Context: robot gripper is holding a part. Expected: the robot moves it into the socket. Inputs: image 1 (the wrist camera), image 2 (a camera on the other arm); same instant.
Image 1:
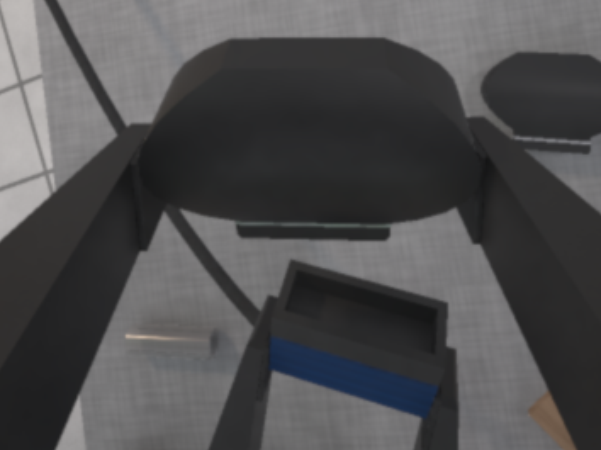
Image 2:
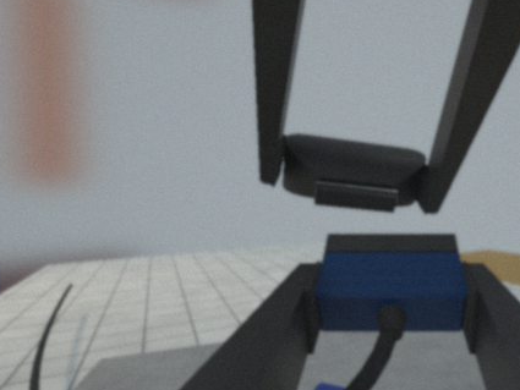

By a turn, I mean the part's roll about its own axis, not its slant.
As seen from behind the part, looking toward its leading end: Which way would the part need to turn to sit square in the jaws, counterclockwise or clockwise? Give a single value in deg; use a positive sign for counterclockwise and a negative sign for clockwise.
4
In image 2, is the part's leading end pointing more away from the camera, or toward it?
toward
